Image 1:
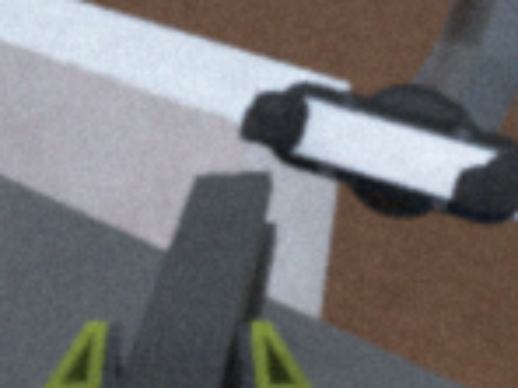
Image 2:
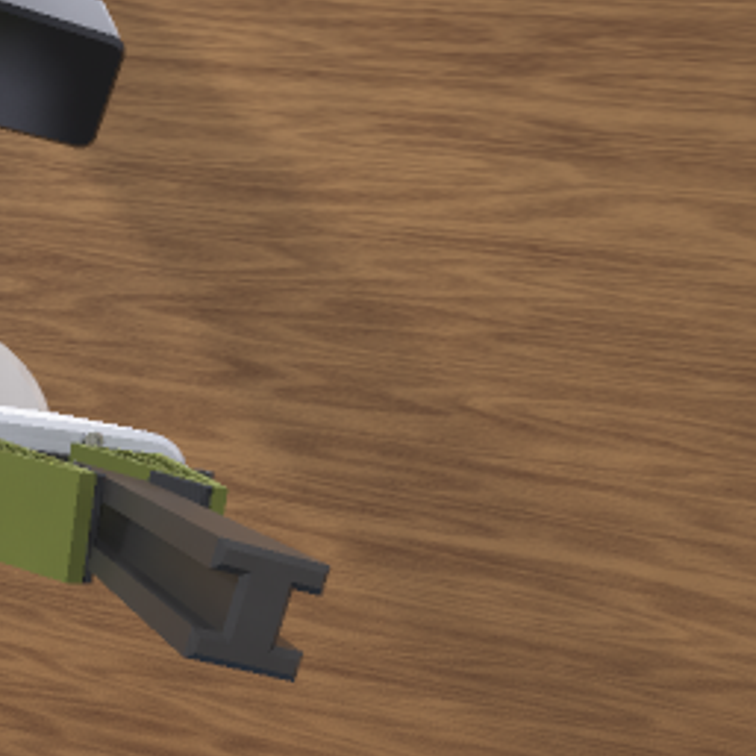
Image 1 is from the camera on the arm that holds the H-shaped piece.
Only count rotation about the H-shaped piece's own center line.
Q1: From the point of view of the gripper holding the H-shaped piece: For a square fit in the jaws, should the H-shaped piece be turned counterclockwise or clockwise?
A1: clockwise
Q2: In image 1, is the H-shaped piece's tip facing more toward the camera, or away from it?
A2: away
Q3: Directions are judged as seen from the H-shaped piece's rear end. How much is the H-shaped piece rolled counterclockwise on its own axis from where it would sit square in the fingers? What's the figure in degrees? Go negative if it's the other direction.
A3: +8
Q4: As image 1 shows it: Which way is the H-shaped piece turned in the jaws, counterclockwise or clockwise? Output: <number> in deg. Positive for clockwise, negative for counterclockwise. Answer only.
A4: -8
